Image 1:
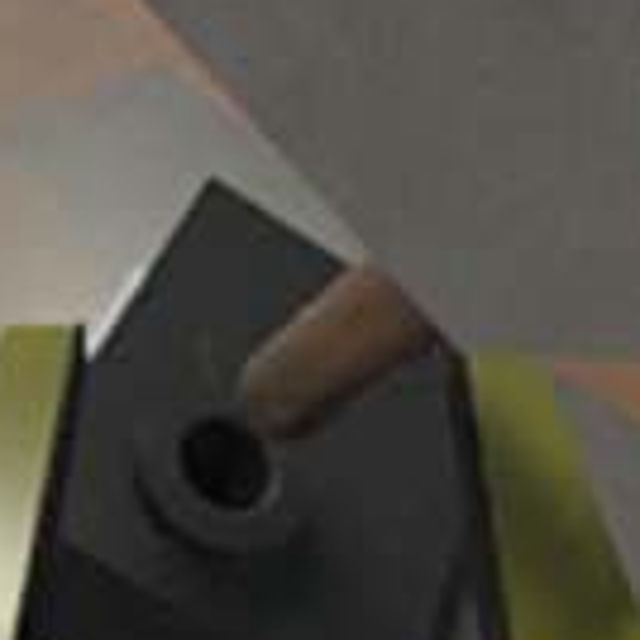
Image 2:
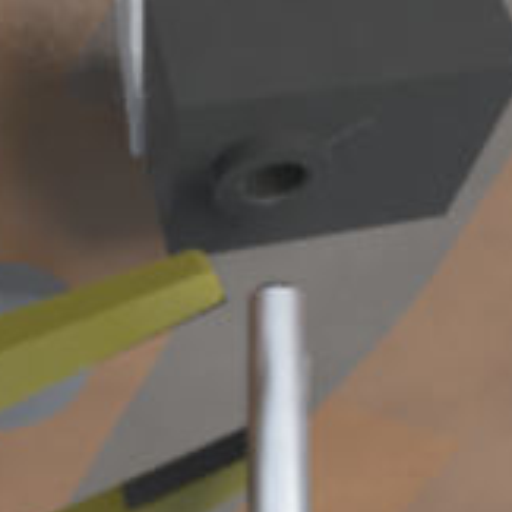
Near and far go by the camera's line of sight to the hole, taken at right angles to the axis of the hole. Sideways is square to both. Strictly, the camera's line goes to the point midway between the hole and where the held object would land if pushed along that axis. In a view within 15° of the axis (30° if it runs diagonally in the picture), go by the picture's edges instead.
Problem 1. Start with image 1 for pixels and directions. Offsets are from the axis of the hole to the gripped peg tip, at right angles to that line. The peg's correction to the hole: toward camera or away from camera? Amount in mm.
Away from camera, 6.1 mm.

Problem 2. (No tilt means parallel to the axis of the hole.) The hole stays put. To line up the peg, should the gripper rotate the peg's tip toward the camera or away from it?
Rotate the tip 13° toward the camera.

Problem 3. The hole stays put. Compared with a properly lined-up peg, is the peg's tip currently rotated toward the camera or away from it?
The tip is rotated 13° away from the camera.

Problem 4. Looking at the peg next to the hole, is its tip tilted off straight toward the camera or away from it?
Its tip is tilted off away from the camera.
